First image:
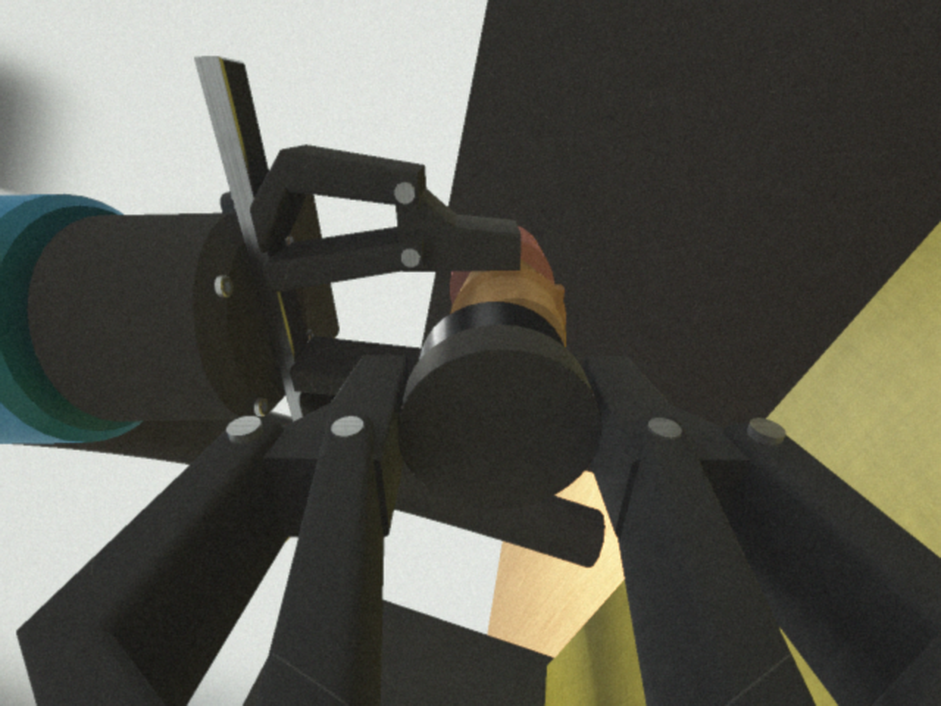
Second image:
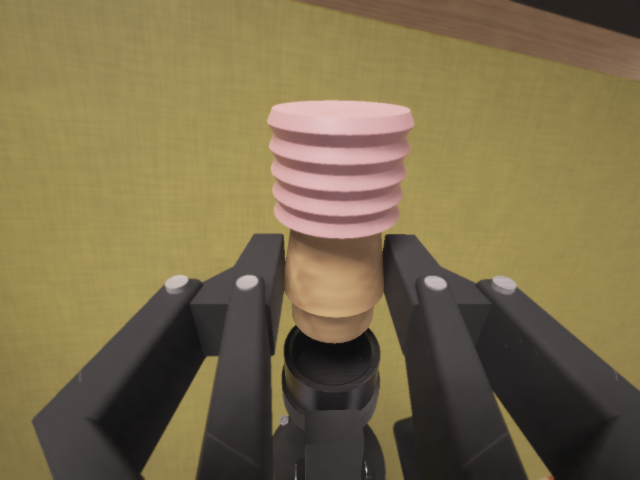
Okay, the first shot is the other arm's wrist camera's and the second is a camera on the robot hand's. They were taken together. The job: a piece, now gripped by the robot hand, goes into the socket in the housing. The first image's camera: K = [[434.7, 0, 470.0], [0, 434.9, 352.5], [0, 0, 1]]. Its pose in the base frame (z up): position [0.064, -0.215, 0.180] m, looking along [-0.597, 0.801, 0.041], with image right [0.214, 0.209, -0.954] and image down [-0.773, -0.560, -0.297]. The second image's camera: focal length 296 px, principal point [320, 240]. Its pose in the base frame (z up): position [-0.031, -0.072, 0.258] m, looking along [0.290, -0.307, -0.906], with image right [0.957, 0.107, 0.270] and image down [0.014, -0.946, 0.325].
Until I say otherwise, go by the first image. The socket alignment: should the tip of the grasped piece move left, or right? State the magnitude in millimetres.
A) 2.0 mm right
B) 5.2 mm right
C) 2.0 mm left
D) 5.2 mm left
D
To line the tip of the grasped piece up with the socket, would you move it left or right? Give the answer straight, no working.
left
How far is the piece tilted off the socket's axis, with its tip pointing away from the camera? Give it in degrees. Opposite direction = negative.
0
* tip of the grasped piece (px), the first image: [512, 346]
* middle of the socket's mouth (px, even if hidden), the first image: [492, 369]
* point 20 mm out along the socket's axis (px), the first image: [489, 330]
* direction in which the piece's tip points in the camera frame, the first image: [0.00, 0.48, -0.88]
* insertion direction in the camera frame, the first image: [0.00, 0.48, -0.88]
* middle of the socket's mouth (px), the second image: [331, 346]
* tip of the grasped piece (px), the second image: [332, 312]
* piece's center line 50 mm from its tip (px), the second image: [337, 169]
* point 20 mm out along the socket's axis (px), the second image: [333, 302]
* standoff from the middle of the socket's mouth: 10.5 mm
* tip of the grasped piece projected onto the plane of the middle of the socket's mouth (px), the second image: [331, 334]
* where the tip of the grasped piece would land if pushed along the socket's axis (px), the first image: [516, 368]
